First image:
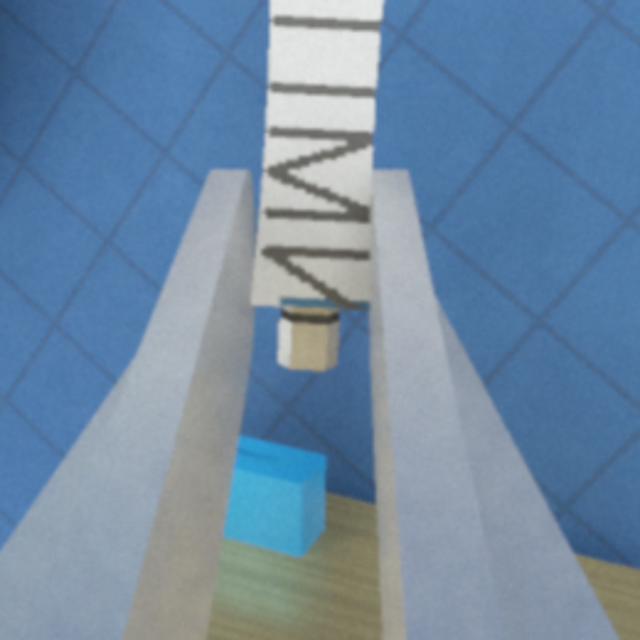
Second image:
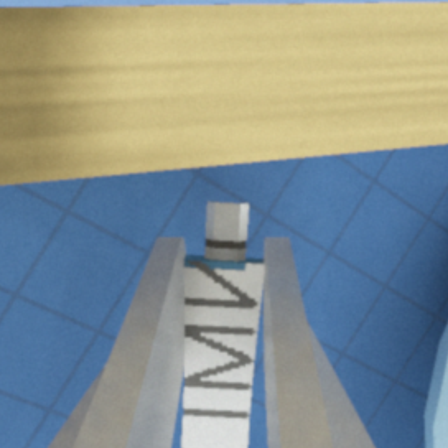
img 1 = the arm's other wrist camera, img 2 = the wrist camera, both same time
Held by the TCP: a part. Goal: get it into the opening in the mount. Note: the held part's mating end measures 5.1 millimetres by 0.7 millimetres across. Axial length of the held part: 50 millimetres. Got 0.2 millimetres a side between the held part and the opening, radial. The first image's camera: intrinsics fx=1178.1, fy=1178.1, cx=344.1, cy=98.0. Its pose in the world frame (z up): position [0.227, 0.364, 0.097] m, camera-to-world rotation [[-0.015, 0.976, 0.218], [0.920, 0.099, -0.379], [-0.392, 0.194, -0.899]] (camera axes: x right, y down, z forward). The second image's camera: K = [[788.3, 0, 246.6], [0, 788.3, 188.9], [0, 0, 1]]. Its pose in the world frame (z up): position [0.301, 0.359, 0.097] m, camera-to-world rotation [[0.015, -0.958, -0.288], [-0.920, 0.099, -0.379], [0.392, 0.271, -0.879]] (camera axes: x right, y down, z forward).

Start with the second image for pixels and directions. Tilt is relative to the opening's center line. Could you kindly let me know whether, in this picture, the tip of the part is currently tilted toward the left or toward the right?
The tip is tilted toward the right.
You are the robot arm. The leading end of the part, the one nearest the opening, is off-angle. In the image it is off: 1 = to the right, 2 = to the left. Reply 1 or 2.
1
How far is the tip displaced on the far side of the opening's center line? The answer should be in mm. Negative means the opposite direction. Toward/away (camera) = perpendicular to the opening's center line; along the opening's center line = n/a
-2.4
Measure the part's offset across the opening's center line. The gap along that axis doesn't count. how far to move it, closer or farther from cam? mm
farther, 2.4 mm
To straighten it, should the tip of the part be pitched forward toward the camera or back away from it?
The tip should be pitched forward toward the camera.
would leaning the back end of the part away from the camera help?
yes
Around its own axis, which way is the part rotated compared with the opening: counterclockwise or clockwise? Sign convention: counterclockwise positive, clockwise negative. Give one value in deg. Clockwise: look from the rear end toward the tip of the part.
+23
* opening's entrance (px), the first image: [262, 457]
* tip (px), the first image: [307, 367]
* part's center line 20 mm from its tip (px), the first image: [318, 156]
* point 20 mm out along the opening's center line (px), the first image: [262, 246]
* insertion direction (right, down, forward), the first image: [-0.02, 0.98, 0.22]
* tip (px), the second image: [227, 203]
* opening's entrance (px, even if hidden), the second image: [262, 119]
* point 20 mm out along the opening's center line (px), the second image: [259, 272]
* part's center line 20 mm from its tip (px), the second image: [219, 361]
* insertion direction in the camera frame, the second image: [0.02, -0.96, -0.29]
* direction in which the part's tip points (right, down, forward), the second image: [0.06, -0.99, -0.13]
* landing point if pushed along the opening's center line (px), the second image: [228, 122]
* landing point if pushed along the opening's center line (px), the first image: [306, 472]
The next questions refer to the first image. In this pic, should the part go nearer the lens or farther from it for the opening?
Farther
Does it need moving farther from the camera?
Yes.
